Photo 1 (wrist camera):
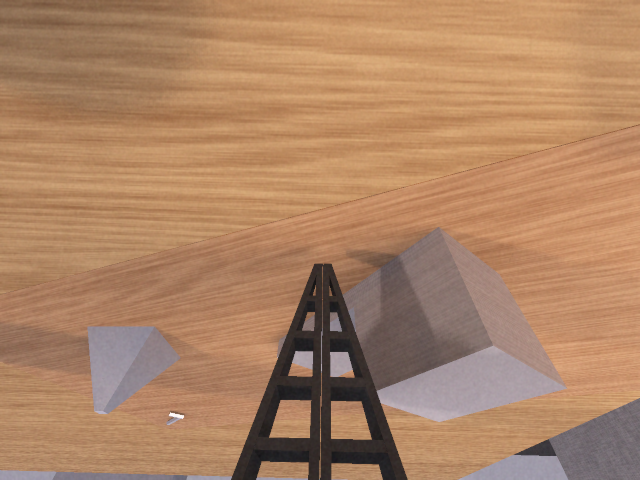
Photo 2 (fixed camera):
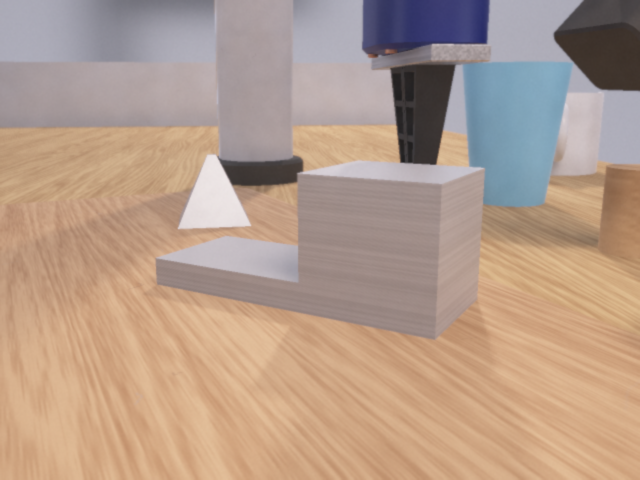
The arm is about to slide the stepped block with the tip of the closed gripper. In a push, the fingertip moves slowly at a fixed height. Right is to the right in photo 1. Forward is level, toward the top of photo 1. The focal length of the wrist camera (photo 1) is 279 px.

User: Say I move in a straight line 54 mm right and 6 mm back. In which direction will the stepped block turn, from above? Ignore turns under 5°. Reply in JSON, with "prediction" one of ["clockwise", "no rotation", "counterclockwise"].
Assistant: {"prediction": "clockwise"}

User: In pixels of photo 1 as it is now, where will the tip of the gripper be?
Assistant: (447, 277)

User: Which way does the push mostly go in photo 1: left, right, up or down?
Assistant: right

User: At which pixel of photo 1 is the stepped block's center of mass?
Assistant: (410, 331)

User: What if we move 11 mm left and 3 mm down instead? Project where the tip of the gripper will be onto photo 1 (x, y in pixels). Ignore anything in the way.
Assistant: (298, 261)

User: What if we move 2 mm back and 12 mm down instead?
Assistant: (323, 251)

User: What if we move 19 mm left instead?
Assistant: (278, 266)

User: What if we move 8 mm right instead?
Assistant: (341, 267)

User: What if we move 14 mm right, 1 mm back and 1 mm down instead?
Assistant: (354, 267)

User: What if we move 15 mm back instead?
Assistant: (322, 288)

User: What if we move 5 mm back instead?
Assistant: (322, 274)
